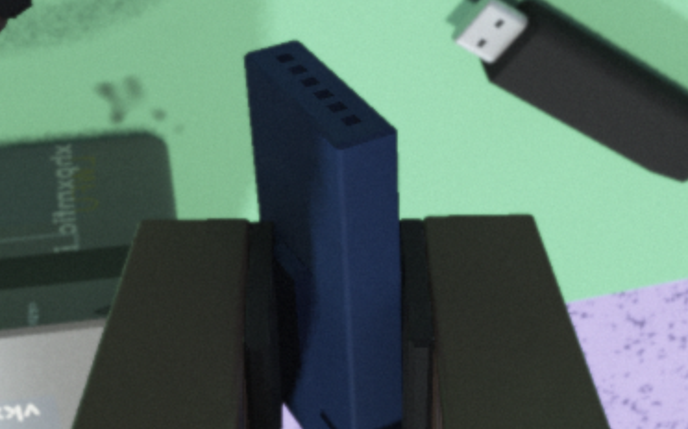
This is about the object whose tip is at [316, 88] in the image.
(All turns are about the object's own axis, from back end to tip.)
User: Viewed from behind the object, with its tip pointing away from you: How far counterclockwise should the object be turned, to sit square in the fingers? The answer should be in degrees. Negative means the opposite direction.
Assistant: 26
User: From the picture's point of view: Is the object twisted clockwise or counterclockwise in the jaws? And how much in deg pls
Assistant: 26° counterclockwise
